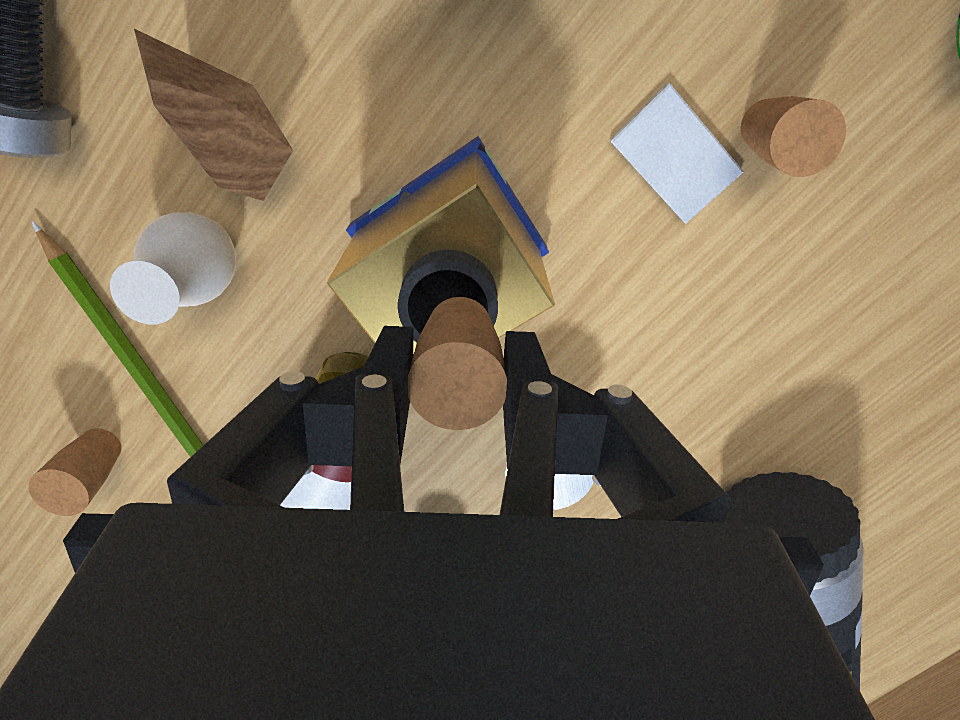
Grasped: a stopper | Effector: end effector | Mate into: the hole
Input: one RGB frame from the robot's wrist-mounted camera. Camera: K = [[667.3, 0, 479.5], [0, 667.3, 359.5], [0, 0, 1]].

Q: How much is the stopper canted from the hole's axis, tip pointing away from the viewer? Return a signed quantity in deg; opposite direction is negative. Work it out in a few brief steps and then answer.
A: If it were straight, the stopper would be seen about 24° from end-on
It's seen about 24° from end-on
Its back end leans 24 - 24 = 0°
Answer: 0

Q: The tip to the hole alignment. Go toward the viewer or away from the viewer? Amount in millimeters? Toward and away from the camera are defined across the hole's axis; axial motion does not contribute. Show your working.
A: Tip at (460, 325), hole at (447, 308)
Gap along the axis ≈ 7.4 mm
Pushed straight in, it lands at (460, 314)
Its miss has a component of 5.2 px away from the viewer
Scale that way ≈ 3.54 px/mm
Offset = 5.2 / 3.54 = 1.5 mm
Answer: Toward, 1.5 mm
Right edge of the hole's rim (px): (487, 311)
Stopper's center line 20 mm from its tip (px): (458, 362)
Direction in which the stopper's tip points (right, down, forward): [-0.01, -0.46, 0.89]
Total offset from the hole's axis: 3.7 mm
